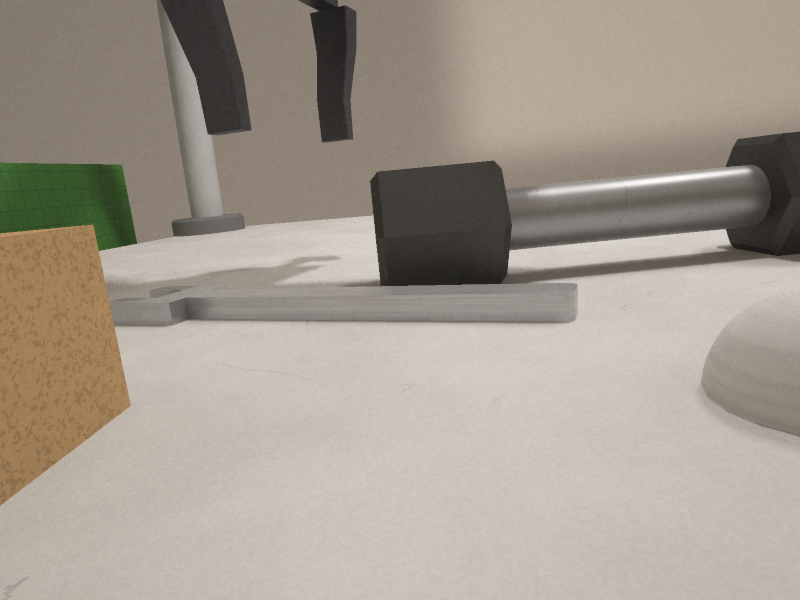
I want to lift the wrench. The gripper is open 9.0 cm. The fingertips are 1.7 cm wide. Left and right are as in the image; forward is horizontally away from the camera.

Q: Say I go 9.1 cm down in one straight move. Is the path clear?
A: No.
